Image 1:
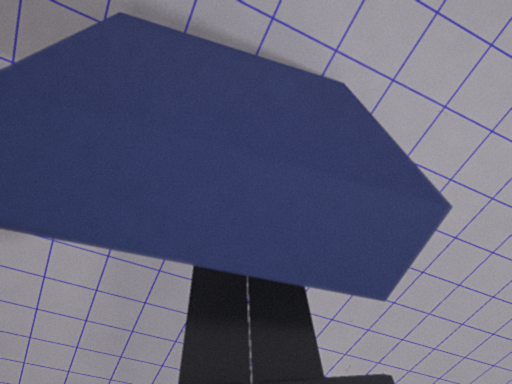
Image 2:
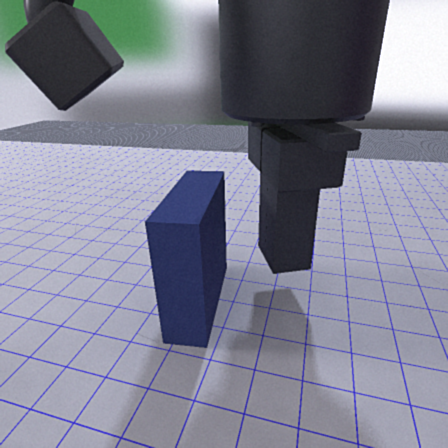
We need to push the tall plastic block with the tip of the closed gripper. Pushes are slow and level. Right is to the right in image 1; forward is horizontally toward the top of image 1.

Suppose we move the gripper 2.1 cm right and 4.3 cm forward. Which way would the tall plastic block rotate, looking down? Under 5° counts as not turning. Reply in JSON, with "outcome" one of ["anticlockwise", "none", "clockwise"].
{"outcome": "anticlockwise"}
